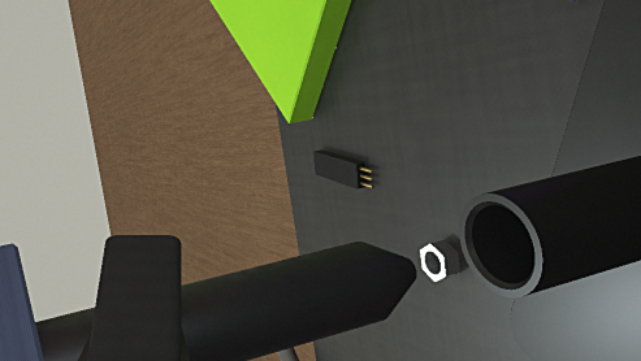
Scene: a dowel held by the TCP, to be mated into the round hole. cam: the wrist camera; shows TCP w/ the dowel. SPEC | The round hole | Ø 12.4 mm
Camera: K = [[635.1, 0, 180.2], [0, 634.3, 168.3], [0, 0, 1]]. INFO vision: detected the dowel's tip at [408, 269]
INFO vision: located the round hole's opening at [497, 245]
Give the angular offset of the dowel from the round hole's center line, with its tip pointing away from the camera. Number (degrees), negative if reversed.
0

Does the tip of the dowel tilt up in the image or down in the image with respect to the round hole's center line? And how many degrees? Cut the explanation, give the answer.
0 degrees

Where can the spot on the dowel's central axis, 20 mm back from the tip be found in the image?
[287, 302]

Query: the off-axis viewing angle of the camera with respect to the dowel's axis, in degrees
56

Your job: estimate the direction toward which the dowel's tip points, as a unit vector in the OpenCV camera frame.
[0.94, -0.18, 0.28]

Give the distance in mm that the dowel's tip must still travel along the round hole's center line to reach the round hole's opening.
16.4 mm

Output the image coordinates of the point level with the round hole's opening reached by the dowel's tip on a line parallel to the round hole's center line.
[497, 245]

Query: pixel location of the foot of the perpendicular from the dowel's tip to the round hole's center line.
[408, 269]

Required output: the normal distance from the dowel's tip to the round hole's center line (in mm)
0.0
